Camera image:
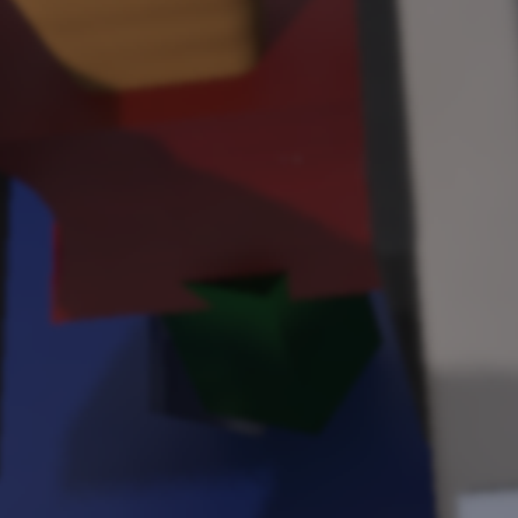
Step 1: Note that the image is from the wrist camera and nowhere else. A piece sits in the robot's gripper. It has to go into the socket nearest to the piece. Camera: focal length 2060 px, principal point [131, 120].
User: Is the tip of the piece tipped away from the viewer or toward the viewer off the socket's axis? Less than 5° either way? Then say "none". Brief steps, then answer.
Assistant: If it were straight, the piece would be seen about 28° from end-on
It's seen about 28° from end-on
Its back end leans 28 - 28 = 0°
Final answer: none
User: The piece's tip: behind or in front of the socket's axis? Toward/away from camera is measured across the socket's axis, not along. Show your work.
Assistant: Tip at [286, 356], socket at [227, 351]
Gap along the axis ≈ 0.6 mm
Pushed straight in, it lands at [287, 359]
Its miss has a component of 30.0 px toward the viewer
Scale that way ≈ 11.39 px/mm
Offset = 30.0 / 11.39 = 2.6 mm
Final answer: In front
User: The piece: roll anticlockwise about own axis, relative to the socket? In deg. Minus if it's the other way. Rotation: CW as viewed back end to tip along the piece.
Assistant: 0
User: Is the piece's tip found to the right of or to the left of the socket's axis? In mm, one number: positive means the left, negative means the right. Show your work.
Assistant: Tip at [286, 356], socket at [227, 351]
Gap along the axis ≈ 0.6 mm
Pushed straight in, it lands at [287, 359]
Its miss has a component of 52.3 px to the right
Scale that way ≈ 12.85 px/mm
Offset = 52.3 / 12.85 = 4.1 mm
Final answer: -4.1
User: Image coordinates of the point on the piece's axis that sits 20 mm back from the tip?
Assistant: [237, 227]
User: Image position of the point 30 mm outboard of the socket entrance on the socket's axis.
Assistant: [141, 148]
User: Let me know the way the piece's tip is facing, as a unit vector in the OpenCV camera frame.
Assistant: [0.23, 0.54, 0.81]
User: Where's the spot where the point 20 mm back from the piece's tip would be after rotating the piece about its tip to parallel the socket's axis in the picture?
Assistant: [237, 227]
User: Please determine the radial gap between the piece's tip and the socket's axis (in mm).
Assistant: 4.8
